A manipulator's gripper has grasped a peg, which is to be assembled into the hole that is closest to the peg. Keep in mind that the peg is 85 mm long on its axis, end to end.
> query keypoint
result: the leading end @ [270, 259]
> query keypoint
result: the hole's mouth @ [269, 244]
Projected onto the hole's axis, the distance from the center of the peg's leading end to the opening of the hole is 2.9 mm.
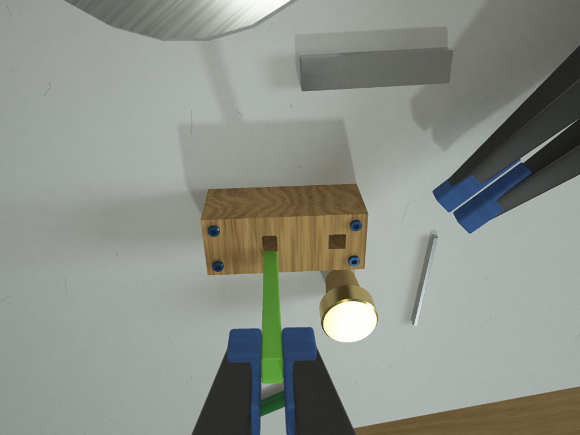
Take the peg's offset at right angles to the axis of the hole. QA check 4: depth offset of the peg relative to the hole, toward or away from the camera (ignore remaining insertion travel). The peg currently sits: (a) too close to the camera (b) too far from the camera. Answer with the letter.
b
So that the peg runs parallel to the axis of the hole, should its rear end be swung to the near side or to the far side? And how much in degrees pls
Far side, 12°
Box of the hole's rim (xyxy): [261, 235, 277, 253]
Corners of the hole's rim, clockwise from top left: [261, 236], [276, 235], [277, 252], [262, 253]
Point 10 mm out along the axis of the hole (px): [269, 256]
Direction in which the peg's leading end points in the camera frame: [-0.05, -0.30, 0.95]
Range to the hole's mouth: 21.6 cm
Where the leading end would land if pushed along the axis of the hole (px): [270, 256]
